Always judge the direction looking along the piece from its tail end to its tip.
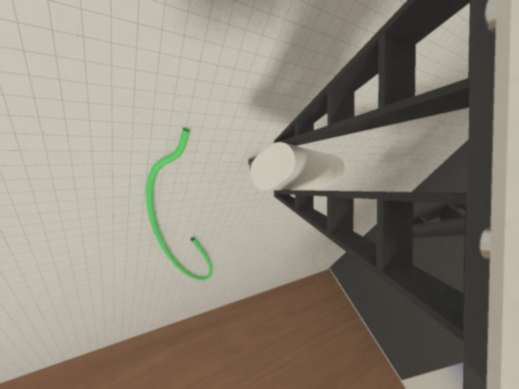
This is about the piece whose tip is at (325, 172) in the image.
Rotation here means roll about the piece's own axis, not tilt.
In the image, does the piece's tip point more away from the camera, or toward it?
Away

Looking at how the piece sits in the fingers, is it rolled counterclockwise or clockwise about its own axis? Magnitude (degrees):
27.6° counterclockwise

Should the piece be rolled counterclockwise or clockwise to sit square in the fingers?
Clockwise
